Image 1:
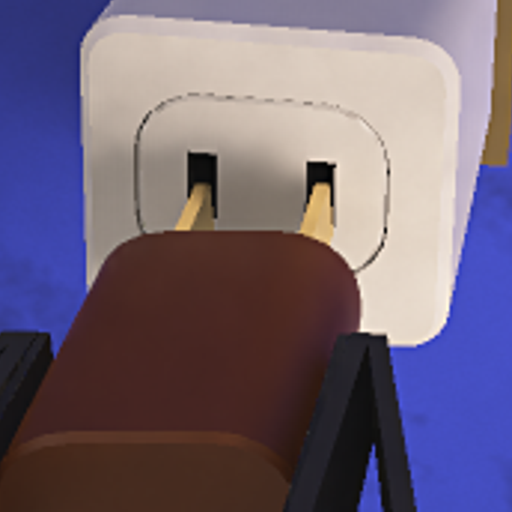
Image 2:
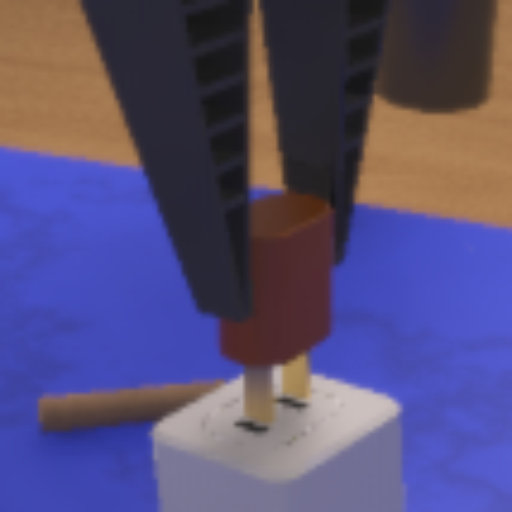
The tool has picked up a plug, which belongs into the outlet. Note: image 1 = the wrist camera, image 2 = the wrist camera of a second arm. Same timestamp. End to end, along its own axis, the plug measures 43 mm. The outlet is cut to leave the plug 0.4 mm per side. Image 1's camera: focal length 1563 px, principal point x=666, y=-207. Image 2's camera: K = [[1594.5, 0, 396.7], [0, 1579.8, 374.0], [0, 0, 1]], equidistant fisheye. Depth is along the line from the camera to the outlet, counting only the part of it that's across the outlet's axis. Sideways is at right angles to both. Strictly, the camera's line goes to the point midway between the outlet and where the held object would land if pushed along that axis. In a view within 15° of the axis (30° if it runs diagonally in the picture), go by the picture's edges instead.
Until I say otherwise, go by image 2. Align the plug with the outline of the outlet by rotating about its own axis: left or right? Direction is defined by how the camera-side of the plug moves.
left
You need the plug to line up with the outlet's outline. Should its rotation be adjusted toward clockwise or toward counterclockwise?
It should be adjusted toward clockwise.
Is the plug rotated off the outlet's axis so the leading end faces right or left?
left
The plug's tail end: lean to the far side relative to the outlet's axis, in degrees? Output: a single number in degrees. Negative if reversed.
-1
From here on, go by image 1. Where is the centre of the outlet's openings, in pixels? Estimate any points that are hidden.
x=261, y=189
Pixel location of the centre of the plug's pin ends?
x=265, y=207
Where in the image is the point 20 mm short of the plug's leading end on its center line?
x=218, y=332
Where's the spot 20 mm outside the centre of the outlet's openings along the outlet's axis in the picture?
x=210, y=304
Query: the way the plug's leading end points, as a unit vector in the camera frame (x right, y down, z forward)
[-0.02, -0.34, 0.94]
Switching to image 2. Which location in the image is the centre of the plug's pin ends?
x=278, y=408
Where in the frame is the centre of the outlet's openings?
x=272, y=414
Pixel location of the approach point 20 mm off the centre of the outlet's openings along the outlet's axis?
x=265, y=326
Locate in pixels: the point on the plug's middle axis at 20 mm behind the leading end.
x=276, y=319
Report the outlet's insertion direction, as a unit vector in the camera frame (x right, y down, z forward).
[0.04, 0.90, 0.44]
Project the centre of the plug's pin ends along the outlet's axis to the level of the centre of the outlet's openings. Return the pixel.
x=279, y=414
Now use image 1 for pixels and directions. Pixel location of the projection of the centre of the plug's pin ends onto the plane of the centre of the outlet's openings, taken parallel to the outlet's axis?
x=268, y=200
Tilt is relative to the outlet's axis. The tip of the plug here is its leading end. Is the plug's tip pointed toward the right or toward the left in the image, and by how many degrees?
Toward the left, 2°
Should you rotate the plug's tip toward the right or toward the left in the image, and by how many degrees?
Toward the right, 2°
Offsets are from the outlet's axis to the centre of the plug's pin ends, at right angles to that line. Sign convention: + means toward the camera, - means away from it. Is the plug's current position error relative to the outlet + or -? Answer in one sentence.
The error is -.
